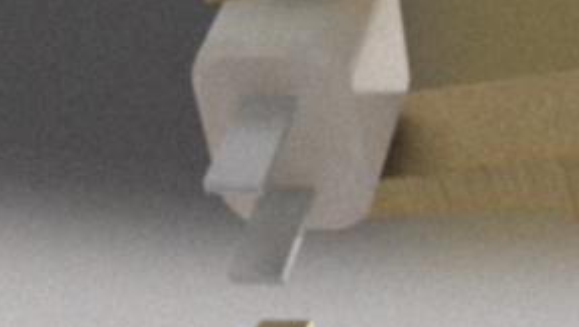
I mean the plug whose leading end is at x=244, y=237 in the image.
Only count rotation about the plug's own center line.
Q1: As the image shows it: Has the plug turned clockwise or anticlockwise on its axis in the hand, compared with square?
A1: Clockwise

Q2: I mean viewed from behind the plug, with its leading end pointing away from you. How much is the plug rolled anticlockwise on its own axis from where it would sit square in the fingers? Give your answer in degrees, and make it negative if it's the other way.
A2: 11

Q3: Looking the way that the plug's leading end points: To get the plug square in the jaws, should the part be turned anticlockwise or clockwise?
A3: Clockwise

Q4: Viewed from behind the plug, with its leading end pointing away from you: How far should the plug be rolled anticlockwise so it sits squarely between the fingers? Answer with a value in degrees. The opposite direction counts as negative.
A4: -11

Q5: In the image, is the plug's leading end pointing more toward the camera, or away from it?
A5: Toward
